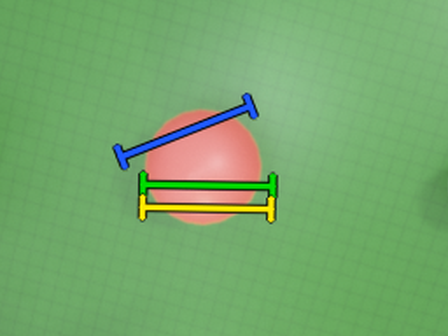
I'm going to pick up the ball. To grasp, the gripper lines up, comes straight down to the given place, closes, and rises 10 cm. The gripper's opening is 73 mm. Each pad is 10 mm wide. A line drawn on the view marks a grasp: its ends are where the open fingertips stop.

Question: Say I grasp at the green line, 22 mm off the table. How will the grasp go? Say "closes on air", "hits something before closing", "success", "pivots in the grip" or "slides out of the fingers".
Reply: success
